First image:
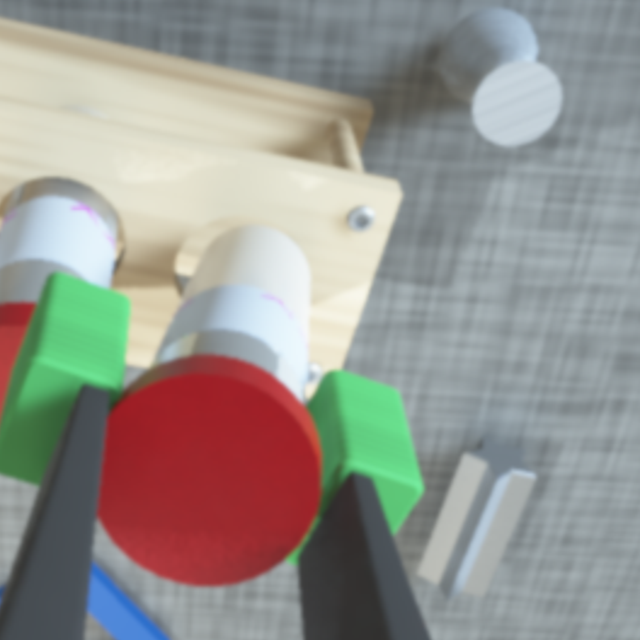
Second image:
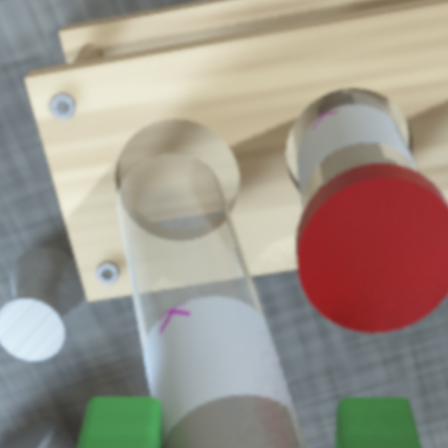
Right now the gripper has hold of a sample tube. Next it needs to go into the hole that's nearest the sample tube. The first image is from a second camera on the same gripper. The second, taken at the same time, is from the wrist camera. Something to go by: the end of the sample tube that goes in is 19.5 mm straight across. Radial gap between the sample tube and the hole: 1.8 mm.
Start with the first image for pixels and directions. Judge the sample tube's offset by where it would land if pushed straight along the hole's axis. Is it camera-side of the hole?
Yes.
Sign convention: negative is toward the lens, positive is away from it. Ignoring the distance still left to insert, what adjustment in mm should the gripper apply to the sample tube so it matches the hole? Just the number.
1.1
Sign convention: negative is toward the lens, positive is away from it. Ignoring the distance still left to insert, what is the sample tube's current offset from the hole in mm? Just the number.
-1.1
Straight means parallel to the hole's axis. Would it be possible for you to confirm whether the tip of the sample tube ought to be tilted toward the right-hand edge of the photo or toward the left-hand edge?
It ought to be tilted toward the left-hand edge.
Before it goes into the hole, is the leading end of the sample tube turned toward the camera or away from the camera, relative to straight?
away
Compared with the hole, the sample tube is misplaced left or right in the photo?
Right
